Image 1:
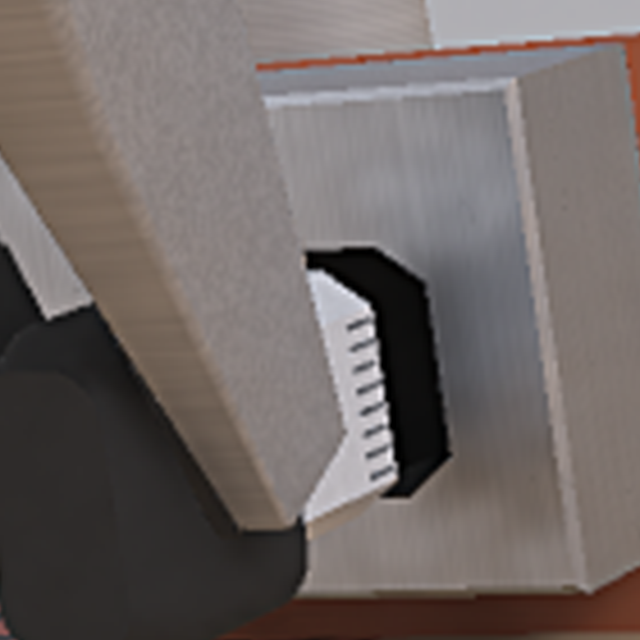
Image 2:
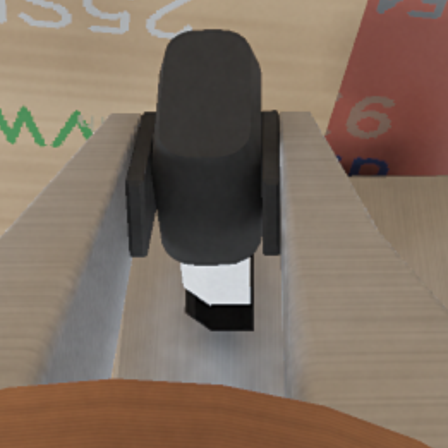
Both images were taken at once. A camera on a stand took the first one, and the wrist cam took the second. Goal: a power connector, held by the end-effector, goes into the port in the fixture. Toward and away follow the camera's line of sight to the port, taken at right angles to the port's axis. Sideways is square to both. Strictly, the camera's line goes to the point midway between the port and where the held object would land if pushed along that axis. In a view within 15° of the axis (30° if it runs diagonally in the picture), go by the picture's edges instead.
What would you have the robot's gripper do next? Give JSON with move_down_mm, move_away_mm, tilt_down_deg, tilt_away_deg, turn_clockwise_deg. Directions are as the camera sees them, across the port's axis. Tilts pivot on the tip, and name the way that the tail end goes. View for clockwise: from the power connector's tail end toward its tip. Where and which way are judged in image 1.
{"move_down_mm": 0.0, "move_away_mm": 0.1, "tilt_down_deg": 0, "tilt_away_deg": 0, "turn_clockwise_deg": 0}
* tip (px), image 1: [330, 394]
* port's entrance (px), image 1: [380, 373]
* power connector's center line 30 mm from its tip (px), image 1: [108, 490]
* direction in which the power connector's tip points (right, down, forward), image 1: [0.41, -0.19, 0.89]
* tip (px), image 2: [218, 246]
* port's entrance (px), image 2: [220, 271]
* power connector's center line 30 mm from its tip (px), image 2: [208, 125]
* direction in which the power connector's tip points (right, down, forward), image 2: [0.00, 0.68, 0.73]
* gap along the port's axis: 7.5 mm
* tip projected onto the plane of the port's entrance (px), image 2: [219, 271]
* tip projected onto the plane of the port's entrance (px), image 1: [381, 372]
